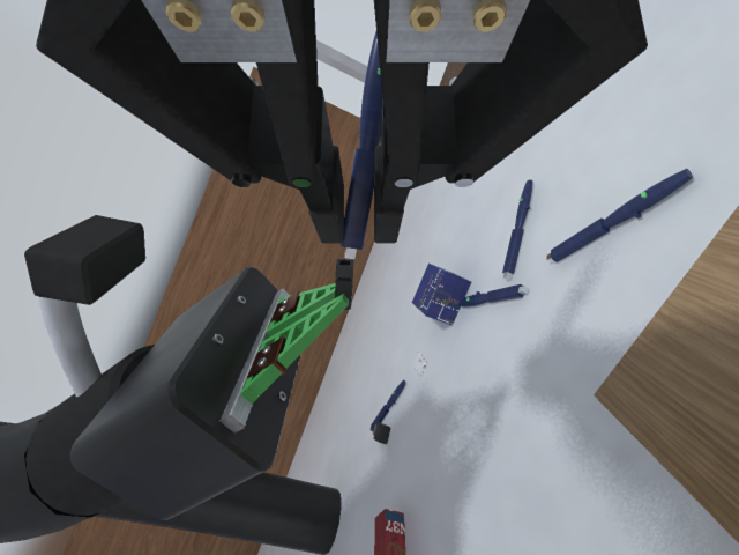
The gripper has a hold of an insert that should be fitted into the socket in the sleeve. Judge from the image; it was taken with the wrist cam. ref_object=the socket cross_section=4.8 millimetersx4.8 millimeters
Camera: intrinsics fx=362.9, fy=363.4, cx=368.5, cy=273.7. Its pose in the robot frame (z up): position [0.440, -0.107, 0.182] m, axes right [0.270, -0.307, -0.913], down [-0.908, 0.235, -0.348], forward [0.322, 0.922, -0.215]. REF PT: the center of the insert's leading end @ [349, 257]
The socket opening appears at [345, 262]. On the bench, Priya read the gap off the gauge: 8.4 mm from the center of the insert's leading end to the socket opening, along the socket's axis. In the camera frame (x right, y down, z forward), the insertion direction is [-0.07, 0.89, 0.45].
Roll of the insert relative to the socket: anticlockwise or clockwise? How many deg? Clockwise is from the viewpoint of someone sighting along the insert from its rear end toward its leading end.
Hard to tell from this view: probably between 33.0 degrees clockwise and 20.0 degrees anticlockwise. I'd look again from closer, or from another side.
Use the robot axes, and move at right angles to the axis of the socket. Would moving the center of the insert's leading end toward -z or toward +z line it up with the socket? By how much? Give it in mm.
+z, 1.6 mm
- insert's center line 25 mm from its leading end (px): [359, 197]
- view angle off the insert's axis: 73.9 degrees
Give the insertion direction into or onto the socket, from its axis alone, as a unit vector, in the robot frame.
[-0.68, 0.65, -0.34]
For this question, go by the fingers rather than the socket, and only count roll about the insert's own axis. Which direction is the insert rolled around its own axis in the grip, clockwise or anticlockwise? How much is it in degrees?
Can't tell exactly from this view: somewhere between 5.0 degrees clockwise and 48.0 degrees anticlockwise. I'd look again from closer, or from another side.
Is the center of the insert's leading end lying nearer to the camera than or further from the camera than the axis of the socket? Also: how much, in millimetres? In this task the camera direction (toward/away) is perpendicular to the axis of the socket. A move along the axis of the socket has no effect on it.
nearer, 12.1 mm
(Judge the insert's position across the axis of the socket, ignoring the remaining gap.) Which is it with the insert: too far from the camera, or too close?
Too close to the camera, 12.1 mm.
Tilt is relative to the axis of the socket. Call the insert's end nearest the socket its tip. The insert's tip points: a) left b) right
a
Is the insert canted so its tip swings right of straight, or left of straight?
Left
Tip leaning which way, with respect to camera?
Toward the camera.
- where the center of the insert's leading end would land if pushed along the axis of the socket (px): [348, 275]
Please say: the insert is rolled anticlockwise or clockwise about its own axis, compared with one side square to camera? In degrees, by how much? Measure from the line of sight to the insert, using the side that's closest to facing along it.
Hard to tell from this view: somewhere between 11.0 degrees clockwise and 42.0 degrees anticlockwise. A closer look or another angle would help.
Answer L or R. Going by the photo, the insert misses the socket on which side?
R
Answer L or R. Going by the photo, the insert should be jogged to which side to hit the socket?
L
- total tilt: 10.7 degrees
